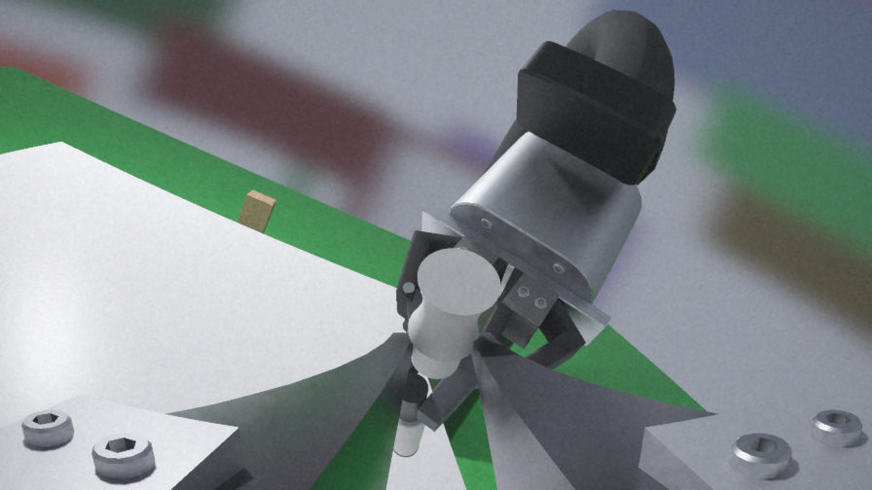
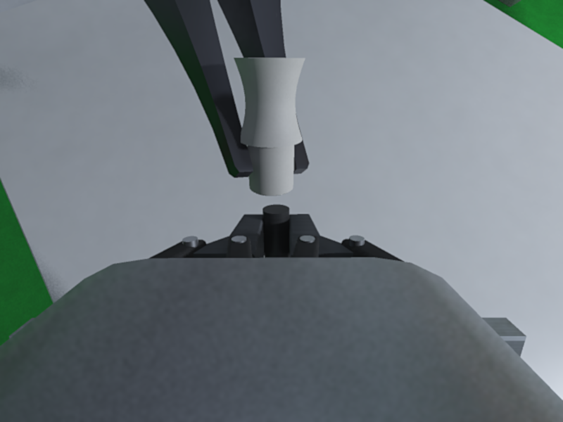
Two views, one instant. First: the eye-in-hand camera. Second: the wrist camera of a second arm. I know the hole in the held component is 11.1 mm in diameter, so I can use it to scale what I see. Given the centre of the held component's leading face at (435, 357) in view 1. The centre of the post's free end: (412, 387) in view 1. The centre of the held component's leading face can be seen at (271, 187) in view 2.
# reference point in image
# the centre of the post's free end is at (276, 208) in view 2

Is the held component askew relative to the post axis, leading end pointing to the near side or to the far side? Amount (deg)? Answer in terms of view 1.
near side, 7°
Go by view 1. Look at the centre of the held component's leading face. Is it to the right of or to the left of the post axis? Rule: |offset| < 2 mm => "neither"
right
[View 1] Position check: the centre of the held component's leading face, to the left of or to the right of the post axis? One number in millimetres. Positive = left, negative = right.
-5.5
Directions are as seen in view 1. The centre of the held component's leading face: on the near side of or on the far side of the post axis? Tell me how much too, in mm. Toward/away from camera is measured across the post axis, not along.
far side, 7.8 mm
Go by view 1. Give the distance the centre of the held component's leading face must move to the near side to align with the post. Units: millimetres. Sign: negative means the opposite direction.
7.8
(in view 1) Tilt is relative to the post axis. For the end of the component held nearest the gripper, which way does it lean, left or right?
right
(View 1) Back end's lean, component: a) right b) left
a
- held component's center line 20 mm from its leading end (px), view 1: (445, 324)
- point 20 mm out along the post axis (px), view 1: (415, 367)
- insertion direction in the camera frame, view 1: [-0.10, 0.60, 0.79]
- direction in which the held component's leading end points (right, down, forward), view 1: [-0.16, 0.68, 0.72]
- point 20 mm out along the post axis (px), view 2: (275, 159)
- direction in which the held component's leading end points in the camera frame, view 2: [0.00, 0.88, 0.47]
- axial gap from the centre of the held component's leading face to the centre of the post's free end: 11.9 mm
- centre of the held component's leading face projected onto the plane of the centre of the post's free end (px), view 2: (272, 217)
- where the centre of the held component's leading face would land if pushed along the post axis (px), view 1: (432, 370)
